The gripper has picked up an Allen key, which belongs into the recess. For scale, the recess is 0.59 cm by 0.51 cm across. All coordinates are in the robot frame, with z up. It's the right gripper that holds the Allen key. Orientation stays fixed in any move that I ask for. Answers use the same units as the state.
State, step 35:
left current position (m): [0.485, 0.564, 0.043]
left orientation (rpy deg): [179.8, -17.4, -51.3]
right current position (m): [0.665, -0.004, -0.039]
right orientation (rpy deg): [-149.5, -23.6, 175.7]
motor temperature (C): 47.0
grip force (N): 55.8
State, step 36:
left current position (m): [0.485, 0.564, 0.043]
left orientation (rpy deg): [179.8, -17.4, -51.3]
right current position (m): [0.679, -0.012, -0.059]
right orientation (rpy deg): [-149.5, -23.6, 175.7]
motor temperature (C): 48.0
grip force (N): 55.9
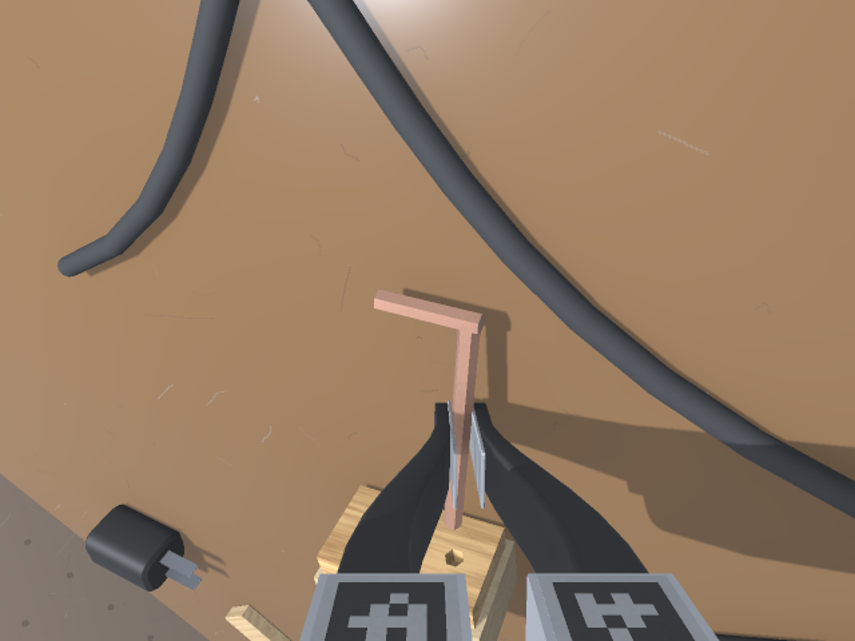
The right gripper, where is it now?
[0.679, -0.012, -0.059]
